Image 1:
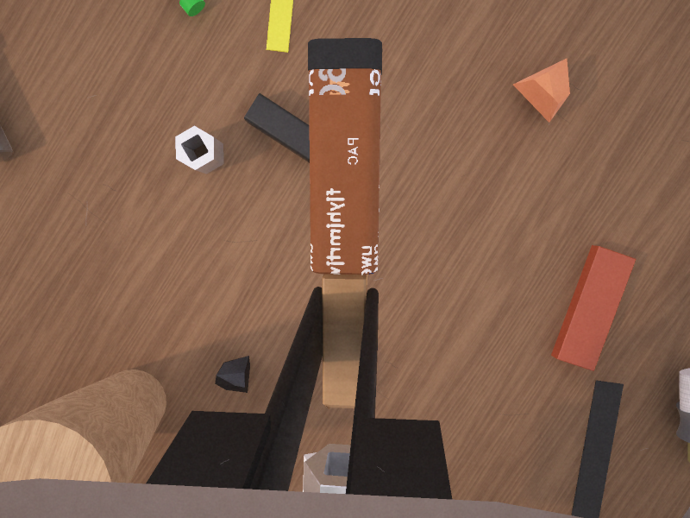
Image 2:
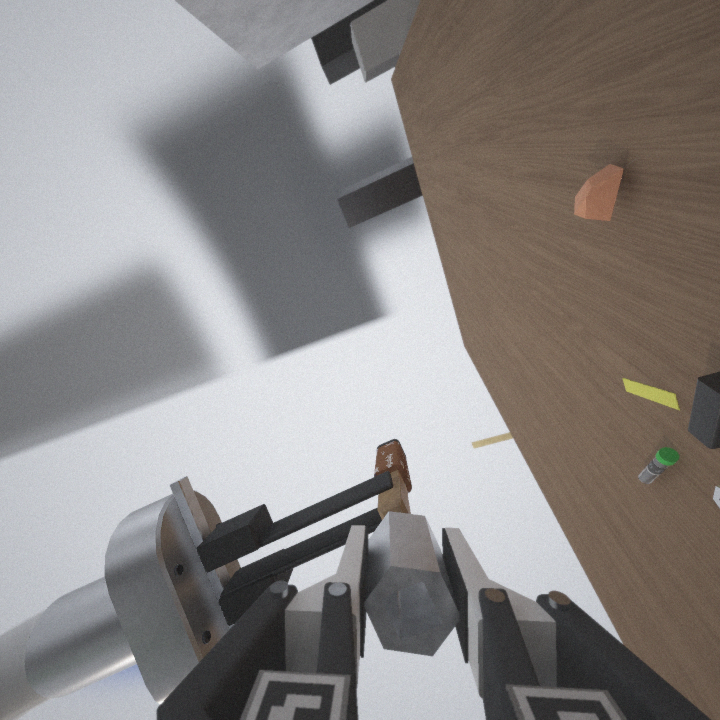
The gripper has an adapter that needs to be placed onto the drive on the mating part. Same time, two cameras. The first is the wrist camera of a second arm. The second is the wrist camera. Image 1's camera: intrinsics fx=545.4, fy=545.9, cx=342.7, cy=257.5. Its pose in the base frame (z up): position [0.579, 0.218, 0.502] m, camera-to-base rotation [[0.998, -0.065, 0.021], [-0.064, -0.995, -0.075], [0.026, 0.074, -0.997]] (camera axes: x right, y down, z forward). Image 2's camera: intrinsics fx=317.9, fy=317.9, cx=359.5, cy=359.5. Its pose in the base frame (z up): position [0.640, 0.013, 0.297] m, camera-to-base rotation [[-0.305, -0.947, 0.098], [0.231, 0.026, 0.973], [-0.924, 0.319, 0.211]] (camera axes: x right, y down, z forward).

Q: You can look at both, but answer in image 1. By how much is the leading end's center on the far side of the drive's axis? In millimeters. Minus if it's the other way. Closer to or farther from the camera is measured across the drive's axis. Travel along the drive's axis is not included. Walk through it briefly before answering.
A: Image 1: leading end at (345, 464), drive at (344, 401)
Image 2: leading end at (404, 543), drive at (394, 517)
Let g be the gap along the axis, d the offset away from image 1's camera, and s the offset to the right in image 1
s ≈ 0.4 mm
In image 1 it looks 19.8 mm out along the axis: 0.89 g - 0.45 d = 19.8
In image 2 it looks 3.0 mm across the axis (right is positive): 0.95 d - 0.3 s = 3.0
Solving: g = 23.9 mm, d = 3.3 mm
Final answer: 3.3

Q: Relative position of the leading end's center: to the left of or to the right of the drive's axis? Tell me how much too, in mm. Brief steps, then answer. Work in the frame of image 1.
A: Leading end at (345, 464), drive at (344, 401)
Gap along the axis ≈ 23.9 mm
Pushed straight on, it lands at (346, 396)
Its miss has a component of 1.2 px to the right
Scale that way ≈ 3.17 px/mm
Offset = 1.2 / 3.17 = 0.4 mm
Final answer: 0.4 mm right

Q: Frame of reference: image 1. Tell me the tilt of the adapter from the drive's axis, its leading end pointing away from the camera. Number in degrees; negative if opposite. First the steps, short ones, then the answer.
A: Leading end at (345, 464)
10 mm back along its center line: (345, 491)
If it were straight, that would be at (345, 491)
The difference has a component of 0.1 px further from the camera
At about 1.9 px/mm, that's 0.1 / 1.9 = 0.1 mm
Its tail end leans asin(0.1 / 10) = 1° that way, so its leading end points nearer to the camera
Final answer: -1

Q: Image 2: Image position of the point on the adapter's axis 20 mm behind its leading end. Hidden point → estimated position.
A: (408, 580)

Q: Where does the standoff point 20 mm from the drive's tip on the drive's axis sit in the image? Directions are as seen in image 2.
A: (396, 541)

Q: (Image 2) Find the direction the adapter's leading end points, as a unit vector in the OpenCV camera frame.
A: [0.07, -0.01, 1.00]

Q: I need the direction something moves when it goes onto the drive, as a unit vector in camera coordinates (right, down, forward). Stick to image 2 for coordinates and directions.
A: [0.08, 0.01, 1.00]

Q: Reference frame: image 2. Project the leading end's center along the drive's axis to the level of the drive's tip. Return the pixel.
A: (401, 514)
